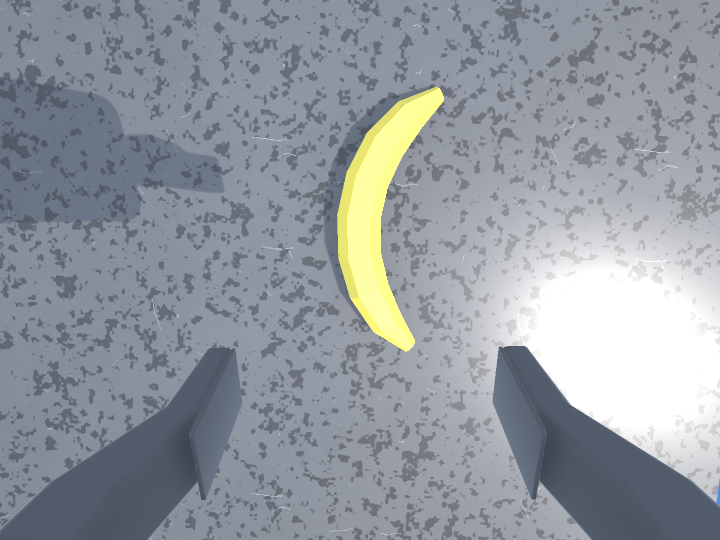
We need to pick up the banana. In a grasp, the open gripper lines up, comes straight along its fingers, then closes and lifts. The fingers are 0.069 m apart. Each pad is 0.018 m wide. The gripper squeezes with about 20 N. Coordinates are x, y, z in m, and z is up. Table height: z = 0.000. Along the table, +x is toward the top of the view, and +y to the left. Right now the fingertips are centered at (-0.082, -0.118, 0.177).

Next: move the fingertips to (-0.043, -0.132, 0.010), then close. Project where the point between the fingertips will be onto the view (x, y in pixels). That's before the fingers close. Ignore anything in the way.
(389, 220)

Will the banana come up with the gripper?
Yes.
